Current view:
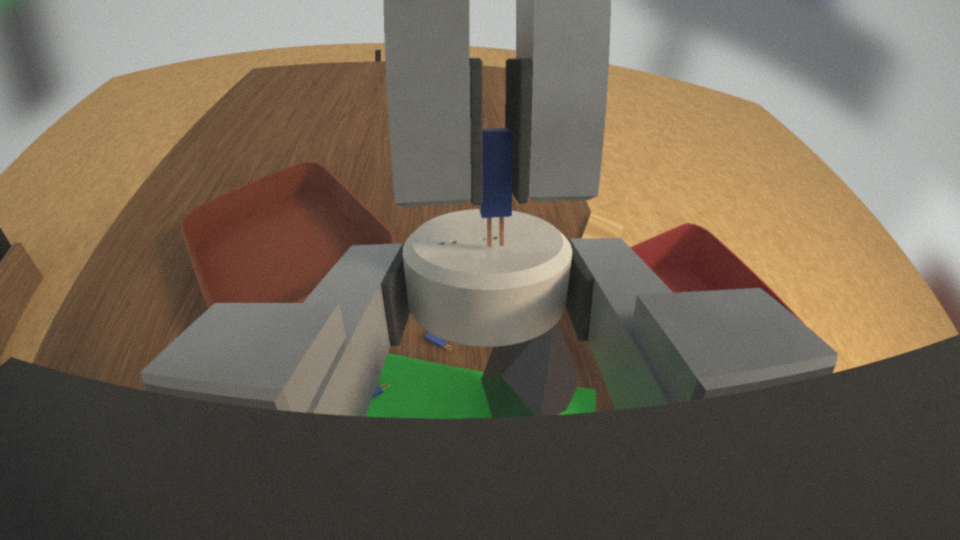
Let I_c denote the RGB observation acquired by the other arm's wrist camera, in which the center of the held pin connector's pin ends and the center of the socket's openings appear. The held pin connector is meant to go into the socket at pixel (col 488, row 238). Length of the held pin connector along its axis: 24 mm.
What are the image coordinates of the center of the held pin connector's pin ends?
(495, 245)

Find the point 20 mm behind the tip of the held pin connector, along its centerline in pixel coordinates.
(494, 151)

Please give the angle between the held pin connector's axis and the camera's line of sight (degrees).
64°

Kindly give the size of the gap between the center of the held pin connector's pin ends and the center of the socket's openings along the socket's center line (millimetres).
1 mm

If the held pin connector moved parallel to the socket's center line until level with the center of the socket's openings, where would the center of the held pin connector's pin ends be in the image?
(495, 249)

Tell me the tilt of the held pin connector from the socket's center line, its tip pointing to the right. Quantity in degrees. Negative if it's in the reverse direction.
1

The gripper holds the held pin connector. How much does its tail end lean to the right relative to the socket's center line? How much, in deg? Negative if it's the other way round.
-1

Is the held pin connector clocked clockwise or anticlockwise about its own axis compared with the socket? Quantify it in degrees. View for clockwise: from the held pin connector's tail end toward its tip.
Can't tell exactly from this view: probably between 22° clockwise and 6° anticlockwise. I'd look again from closer, or from another side.

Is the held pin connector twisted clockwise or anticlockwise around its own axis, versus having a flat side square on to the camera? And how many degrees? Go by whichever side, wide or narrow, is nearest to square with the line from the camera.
Hard to tell from this view: probably between 3° anticlockwise and 31° anticlockwise. I'd look again from closer, or from another side.

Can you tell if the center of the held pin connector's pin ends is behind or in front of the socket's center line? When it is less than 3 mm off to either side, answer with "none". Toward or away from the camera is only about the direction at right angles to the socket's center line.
In front

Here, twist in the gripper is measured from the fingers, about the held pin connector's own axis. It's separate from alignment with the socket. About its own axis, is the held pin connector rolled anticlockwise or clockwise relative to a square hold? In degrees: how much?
Hard to tell from this view: somewhere between 25° clockwise and 3° anticlockwise. I'd look again from closer, or from another side.
